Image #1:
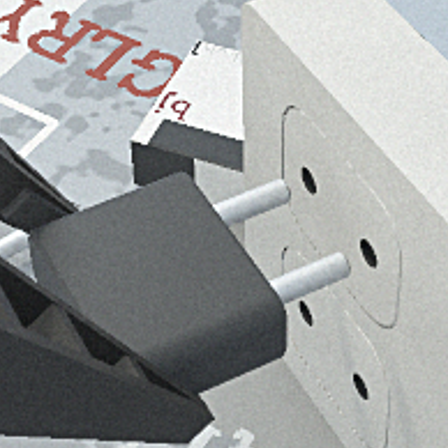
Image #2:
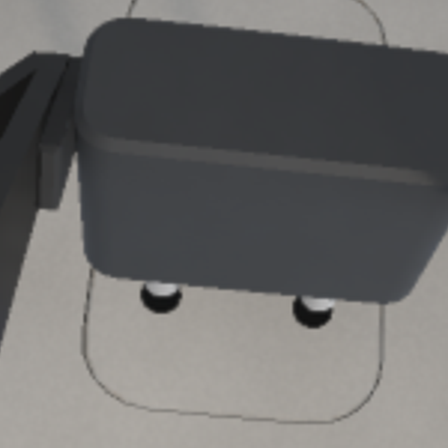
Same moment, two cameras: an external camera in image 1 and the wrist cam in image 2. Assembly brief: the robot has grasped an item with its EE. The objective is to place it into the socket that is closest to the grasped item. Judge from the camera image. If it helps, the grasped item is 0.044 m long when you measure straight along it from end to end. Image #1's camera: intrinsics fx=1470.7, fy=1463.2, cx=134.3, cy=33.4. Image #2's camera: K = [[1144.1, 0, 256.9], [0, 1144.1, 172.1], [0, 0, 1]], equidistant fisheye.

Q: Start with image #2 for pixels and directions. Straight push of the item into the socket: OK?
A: Yes. It's lined up and straight, so push it straight in.
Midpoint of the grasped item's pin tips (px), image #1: (314, 225)
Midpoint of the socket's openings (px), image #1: (337, 216)
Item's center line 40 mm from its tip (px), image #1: (97, 315)
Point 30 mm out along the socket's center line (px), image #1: (178, 281)
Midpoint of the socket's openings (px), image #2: (237, 302)
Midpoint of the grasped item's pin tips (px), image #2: (240, 288)
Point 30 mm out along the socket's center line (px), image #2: (263, 193)
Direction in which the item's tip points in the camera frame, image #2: [-0.10, 0.47, 0.88]
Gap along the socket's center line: 4.5 mm
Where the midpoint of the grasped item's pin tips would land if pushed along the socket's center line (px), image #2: (237, 302)
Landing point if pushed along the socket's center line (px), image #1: (337, 216)
